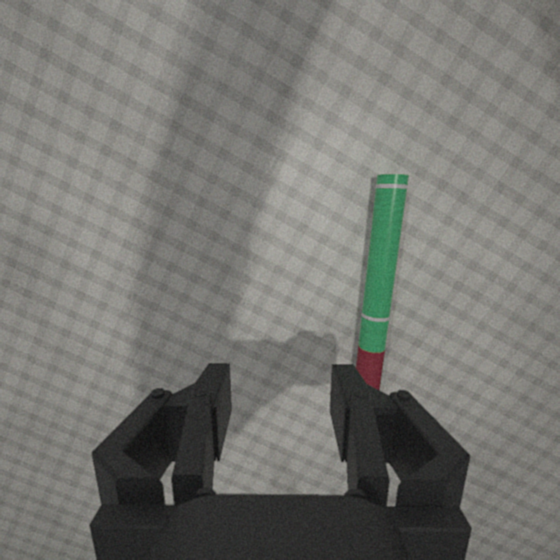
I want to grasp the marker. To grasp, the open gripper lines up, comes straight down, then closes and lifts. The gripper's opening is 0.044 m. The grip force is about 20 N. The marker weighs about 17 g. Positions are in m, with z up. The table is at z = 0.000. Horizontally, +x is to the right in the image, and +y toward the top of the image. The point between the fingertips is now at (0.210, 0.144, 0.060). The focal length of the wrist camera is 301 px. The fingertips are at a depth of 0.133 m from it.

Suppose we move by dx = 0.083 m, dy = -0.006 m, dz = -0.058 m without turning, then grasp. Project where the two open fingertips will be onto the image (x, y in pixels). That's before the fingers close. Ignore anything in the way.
(377, 340) and (447, 341)

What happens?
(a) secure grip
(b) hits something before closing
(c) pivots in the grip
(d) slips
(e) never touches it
b

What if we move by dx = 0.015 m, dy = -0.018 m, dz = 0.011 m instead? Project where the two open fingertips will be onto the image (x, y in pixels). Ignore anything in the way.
(265, 439) and (368, 439)

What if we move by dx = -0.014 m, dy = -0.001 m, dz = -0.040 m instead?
(218, 346) and (295, 346)
